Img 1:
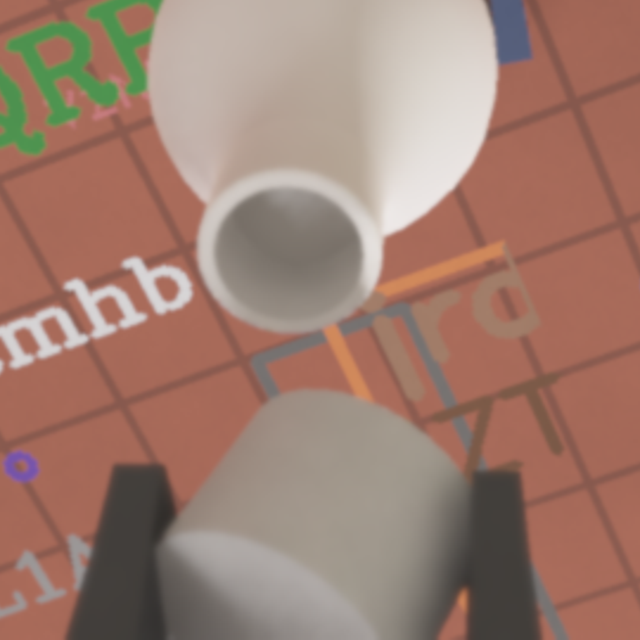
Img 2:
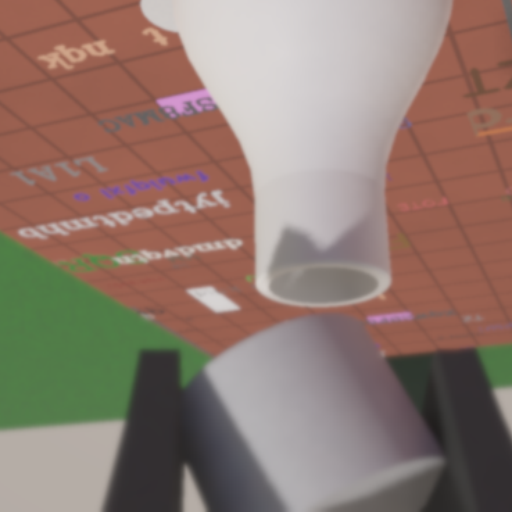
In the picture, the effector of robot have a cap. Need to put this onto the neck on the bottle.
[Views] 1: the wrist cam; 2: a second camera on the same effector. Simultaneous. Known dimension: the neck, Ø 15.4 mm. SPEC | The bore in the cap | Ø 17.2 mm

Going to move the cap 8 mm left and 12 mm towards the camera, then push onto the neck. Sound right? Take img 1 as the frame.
Not yet. Tilt the cap's back end 23 degrees right and 16 degrees towards the camera, pivoting on its leading end. Then make that move, and push it straight on.
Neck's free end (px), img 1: (289, 254)
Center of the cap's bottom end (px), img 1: (364, 489)
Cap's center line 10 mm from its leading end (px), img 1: (303, 586)
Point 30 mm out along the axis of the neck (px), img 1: (248, 470)
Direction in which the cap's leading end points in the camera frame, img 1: [0.42, -0.51, 0.75]
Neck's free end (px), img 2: (323, 286)
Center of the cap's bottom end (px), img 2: (269, 379)
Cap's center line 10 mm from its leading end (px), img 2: (318, 473)
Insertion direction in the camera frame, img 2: [0.01, -0.90, 0.44]
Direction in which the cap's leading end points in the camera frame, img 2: [-0.41, -0.71, 0.58]
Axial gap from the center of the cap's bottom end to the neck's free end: 14 mm
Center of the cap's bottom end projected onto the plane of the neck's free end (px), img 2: (267, 242)
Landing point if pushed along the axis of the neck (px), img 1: (371, 391)

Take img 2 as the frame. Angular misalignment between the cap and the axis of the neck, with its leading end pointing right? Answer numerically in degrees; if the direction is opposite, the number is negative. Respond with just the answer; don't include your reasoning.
-25
